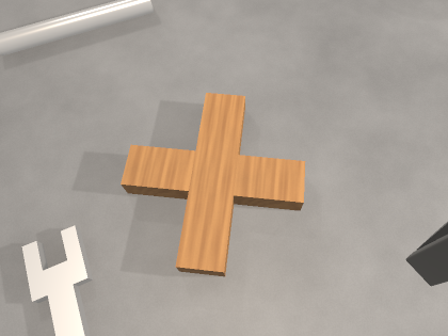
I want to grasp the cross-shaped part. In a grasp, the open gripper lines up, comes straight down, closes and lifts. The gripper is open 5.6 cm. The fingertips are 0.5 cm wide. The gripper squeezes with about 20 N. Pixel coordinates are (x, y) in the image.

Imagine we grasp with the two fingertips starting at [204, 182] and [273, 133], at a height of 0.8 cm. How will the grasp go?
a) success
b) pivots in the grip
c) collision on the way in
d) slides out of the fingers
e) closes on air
c
